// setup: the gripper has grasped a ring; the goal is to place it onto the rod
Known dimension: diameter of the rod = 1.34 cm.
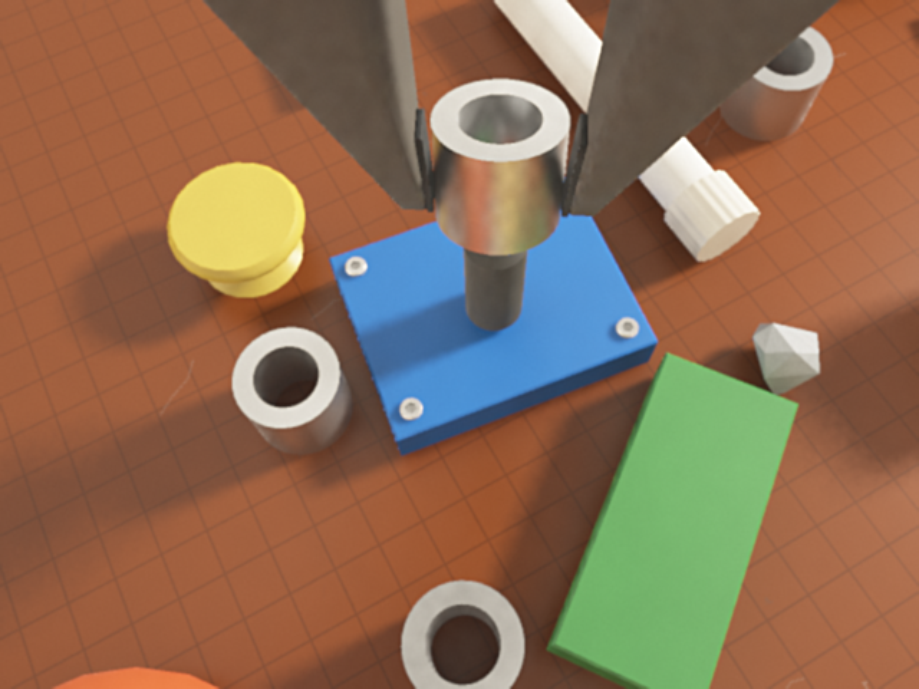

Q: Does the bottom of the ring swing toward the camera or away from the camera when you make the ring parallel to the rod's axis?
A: away
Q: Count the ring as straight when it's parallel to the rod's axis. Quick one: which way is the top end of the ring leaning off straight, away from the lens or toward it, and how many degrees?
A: Away from the lens, 16.5°
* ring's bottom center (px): (497,213)
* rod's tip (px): (495,235)
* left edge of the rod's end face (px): (472,235)
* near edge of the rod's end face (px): (495,256)
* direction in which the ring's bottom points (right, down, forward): [0.02, 0.65, 0.76]
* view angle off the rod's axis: 31.1 deg
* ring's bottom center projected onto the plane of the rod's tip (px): (497,240)
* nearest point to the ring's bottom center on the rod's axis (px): (496,208)
